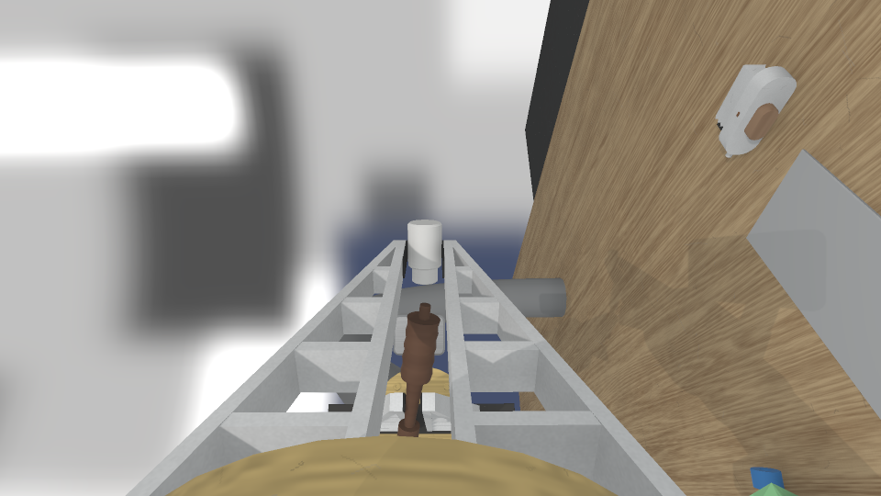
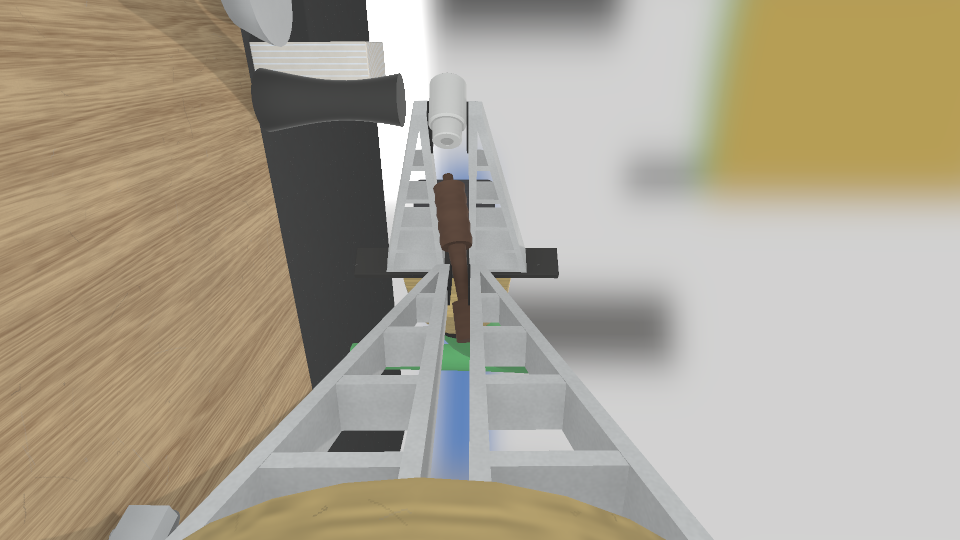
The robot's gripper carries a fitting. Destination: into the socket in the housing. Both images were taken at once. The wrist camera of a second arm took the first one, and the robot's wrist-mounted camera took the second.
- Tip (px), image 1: (425, 304)
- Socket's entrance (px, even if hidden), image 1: (424, 280)
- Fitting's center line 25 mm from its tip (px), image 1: (417, 366)
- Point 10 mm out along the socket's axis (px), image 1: (425, 304)
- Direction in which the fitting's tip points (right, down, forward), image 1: [0.13, -0.96, -0.24]
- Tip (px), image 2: (447, 175)
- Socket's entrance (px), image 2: (447, 141)
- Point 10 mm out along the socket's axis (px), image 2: (446, 167)
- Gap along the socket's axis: 2.8 mm
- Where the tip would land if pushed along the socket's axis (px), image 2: (447, 169)
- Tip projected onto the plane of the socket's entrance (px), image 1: (425, 297)
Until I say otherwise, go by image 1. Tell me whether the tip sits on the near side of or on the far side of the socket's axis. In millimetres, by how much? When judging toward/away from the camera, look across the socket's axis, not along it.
18.9 mm to the near side
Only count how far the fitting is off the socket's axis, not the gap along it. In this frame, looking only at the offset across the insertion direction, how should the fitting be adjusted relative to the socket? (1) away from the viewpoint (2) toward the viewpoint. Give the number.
1
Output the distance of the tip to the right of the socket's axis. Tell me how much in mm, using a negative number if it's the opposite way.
0.2
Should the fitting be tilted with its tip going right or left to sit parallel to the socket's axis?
Left
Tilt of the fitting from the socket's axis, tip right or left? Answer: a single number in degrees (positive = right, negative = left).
7
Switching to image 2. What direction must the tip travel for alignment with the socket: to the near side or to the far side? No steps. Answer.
Near side
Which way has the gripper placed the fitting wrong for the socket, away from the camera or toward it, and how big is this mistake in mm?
Away from the camera, 18.9 mm.
